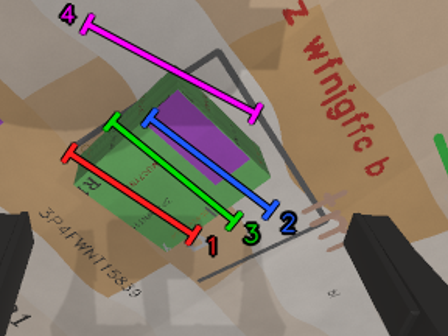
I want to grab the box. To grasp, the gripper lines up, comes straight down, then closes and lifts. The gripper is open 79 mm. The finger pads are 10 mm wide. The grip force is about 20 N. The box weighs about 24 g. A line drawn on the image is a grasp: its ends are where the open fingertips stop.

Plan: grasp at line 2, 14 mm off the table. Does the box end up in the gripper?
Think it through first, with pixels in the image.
Open fingertips: [149, 117] and [270, 210]
Way in: a finger hits the box at [139, 135].
Answer: No.
